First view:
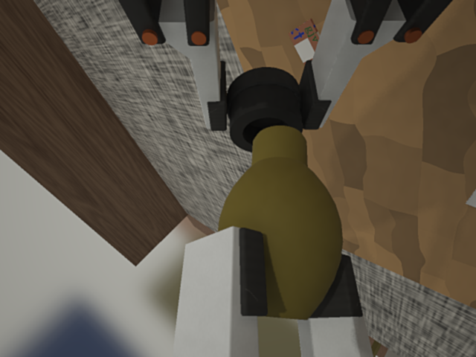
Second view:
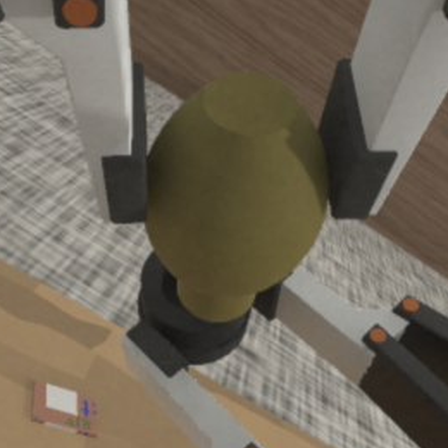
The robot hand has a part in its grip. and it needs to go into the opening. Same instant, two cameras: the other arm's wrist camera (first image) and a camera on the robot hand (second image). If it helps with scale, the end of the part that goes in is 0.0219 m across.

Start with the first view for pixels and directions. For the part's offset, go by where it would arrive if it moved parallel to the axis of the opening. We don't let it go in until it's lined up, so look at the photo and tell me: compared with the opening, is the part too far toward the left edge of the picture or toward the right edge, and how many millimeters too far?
Toward the right edge, 6 mm
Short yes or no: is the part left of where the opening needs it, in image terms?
No
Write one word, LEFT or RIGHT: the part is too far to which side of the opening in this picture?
RIGHT
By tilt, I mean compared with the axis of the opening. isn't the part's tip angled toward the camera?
yes
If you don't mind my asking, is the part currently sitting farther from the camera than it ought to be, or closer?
closer
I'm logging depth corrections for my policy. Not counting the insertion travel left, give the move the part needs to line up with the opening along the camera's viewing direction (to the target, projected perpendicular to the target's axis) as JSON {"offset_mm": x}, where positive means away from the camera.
{"offset_mm": 10}
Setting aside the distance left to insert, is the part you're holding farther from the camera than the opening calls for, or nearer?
Nearer
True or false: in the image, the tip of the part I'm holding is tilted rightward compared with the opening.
True
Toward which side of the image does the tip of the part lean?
Right
